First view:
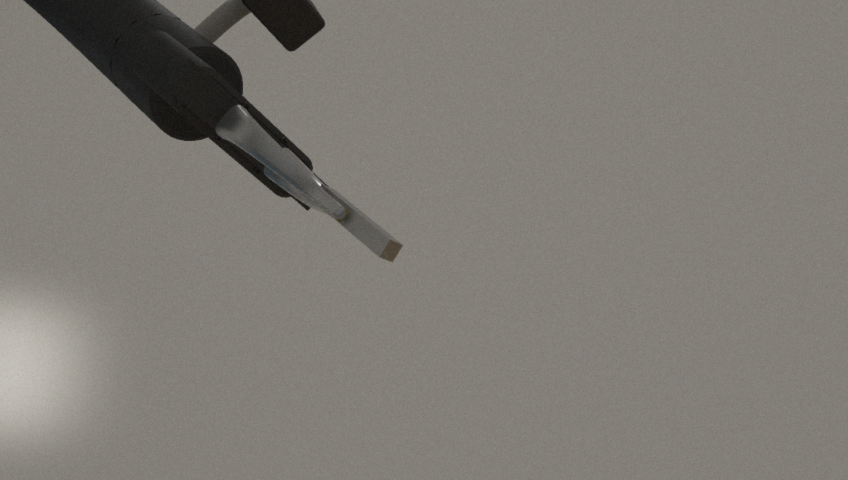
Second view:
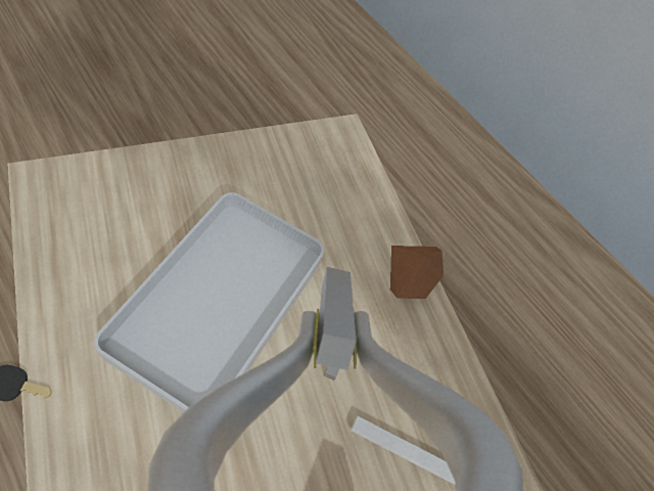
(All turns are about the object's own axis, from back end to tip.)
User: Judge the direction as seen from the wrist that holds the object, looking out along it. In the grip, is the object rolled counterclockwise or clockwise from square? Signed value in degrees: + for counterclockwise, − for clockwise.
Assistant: -13
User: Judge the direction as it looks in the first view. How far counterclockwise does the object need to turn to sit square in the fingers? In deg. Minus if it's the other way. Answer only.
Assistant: -13
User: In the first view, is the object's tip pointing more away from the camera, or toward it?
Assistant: Toward
